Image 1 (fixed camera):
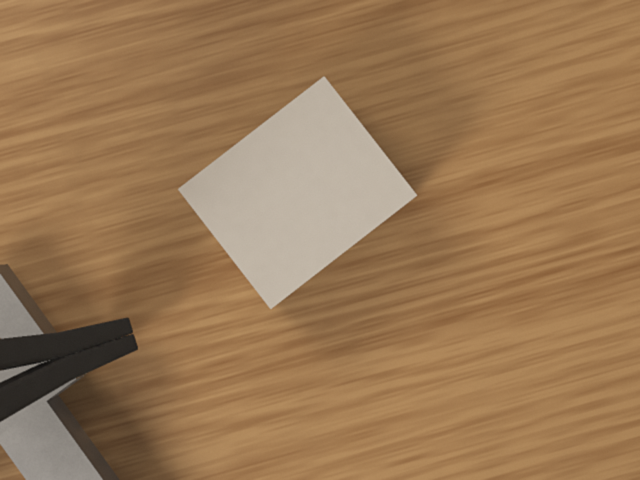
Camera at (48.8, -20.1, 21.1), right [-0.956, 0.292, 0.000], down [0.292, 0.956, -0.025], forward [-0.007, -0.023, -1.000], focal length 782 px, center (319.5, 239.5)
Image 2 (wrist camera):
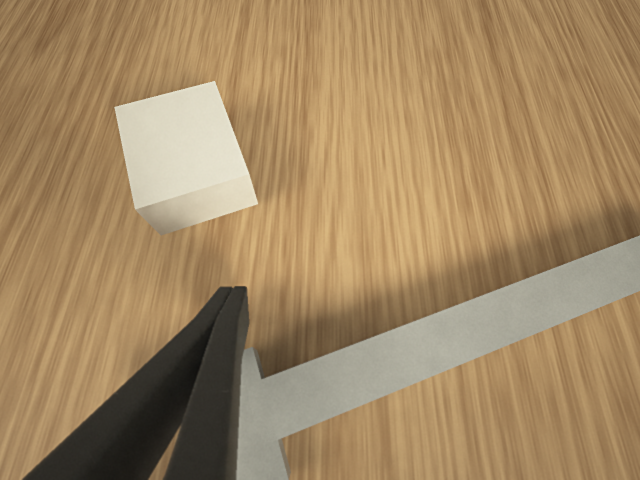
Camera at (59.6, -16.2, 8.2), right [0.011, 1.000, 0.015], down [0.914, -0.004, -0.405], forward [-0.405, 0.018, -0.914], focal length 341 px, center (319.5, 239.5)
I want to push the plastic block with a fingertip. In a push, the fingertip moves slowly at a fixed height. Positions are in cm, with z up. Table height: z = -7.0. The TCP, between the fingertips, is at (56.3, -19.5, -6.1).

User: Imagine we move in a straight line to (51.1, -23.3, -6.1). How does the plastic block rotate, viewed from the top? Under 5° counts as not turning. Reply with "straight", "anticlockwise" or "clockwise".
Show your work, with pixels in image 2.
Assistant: The push goes from (234, 305) to (166, 198).
In image 2, it goes mostly up.
The center of mass is at (188, 156). Projected to the push's height, it's at (190, 161).
The push's line passes left of the center of mass.
Pushing up, left of the center of mass, turns it clockwise.
Answer: clockwise
